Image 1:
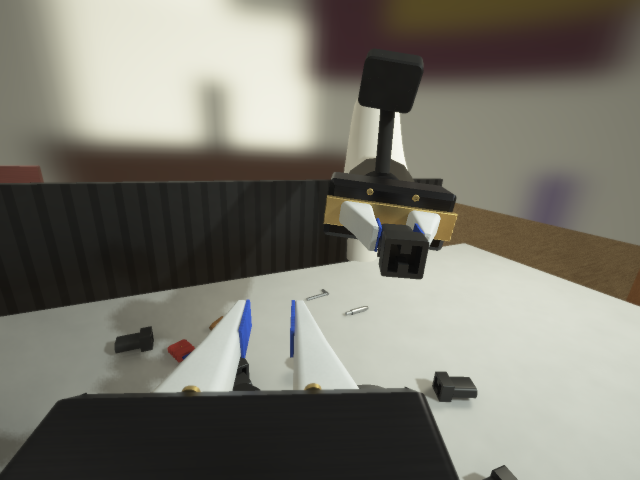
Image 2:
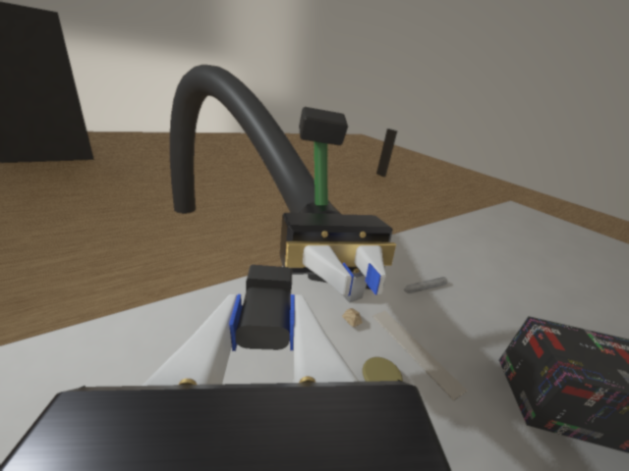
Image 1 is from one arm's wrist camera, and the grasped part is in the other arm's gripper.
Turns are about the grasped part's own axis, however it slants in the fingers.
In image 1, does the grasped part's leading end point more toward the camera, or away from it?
Toward

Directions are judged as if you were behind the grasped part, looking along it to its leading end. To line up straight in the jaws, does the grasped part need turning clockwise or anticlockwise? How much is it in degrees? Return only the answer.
Anticlockwise, 4 deg
